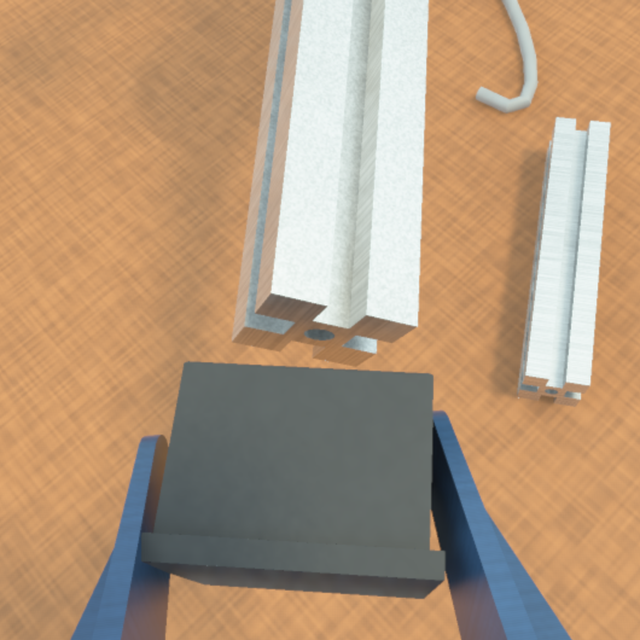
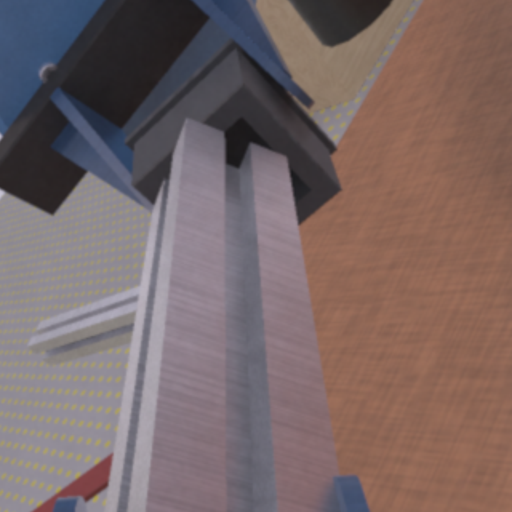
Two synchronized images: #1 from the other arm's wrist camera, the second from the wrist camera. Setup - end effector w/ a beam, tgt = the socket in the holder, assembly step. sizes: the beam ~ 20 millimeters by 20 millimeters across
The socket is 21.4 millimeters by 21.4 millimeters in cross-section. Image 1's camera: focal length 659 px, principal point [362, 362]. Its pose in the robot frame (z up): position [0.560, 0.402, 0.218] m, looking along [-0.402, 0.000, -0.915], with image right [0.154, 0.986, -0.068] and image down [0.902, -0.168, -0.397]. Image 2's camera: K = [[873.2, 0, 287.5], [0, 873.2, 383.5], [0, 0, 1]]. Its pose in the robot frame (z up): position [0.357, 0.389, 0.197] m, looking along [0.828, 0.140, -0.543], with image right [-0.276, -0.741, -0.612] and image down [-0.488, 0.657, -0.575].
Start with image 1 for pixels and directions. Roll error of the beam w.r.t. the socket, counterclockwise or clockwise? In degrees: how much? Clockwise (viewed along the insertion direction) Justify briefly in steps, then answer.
Across its tip, its midline runs from [249, 320] to [384, 348]
Matched to the socket, that would run from [248, 331] to [391, 338]
So it's rolled about 26° counterclockwise
Answer: 26° counterclockwise

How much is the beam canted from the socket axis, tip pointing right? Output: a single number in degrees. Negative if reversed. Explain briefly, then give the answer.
Tip at [319, 334]
50 mm back along its center line: [343, 49]
If it were straight, that would be at [345, 66]
The difference has a component of 3.4 px left
At about 6.05 px/mm, that's 3.4 / 6.05 = 0.6 mm
Its back end leans asin(0.6 / 50) = 1° that way, so its tip points right
Answer: 1

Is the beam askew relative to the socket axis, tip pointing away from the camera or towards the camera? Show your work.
Tip at [319, 334]
50 mm back along its center line: [343, 49]
If it were straight, that would be at [345, 66]
The difference has a component of 17.3 px towards the camera
At about 4.88 px/mm, that's 17.3 / 4.88 = 3.5 mm
Its back end leans asin(3.5 / 50) = 4° that way, so its tip points away from the camera
Answer: away

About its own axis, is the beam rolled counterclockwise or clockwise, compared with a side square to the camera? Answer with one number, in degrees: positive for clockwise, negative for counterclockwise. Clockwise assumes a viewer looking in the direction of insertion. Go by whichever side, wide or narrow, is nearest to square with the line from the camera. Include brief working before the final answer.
Across its tip, its midline runs from [249, 320] to [384, 348]
Square to the camera, that would run from [246, 328] to [390, 341]
So it's rolled about 19° counterclockwise
Answer: -19

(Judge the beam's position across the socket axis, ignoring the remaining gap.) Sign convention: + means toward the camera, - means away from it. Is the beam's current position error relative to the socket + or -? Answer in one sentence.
The error is +.

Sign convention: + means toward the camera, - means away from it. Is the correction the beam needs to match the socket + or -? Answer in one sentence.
The correction is -.

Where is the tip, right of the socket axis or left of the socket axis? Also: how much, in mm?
0.8 mm left

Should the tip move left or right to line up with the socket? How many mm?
0.8 mm right
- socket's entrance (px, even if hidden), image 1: [318, 407]
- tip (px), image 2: [218, 184]
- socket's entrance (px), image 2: [238, 188]
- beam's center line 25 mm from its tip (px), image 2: [217, 241]
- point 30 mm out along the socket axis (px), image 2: [249, 263]
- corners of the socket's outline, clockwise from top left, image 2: [163, 186], [241, 116], [311, 190], [235, 253]
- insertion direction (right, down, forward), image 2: [-0.11, -0.62, 0.78]
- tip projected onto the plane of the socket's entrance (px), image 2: [216, 166]
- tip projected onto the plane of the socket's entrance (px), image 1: [313, 391]
